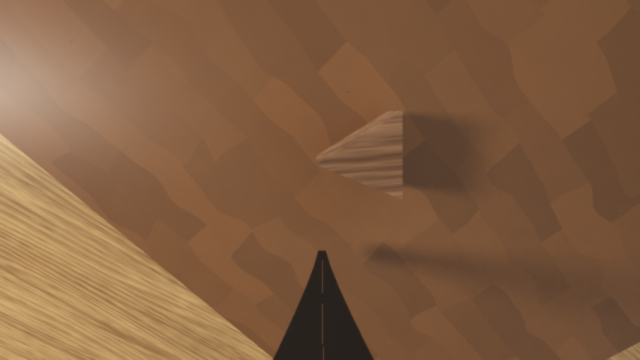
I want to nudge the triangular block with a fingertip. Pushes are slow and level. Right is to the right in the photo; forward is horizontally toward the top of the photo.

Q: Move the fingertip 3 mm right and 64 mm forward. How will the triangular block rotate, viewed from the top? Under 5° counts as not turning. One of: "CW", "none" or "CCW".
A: CW
